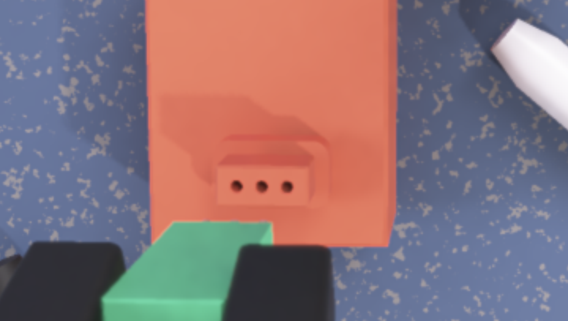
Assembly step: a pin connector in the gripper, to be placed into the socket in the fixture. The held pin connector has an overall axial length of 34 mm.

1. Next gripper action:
It's lined up and straight, so push it straight in.
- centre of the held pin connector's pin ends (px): [234, 224]
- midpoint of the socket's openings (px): [261, 187]
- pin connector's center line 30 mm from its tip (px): [173, 309]
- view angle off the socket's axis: 17°
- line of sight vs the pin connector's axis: 19°
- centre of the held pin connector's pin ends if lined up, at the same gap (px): [234, 223]
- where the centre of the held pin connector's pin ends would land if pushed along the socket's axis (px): [261, 187]
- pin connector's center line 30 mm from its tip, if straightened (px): [172, 310]
